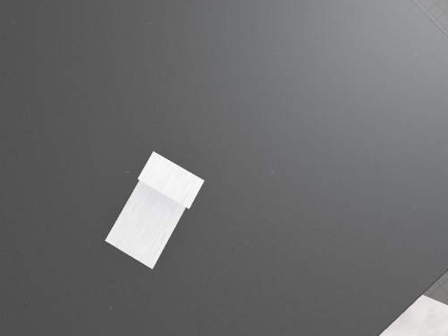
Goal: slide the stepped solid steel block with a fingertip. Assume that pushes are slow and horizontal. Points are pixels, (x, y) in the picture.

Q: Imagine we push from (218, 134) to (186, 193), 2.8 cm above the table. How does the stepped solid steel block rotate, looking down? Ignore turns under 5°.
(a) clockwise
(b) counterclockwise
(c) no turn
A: a

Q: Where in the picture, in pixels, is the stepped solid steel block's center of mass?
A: (160, 197)

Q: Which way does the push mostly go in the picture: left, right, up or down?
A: down
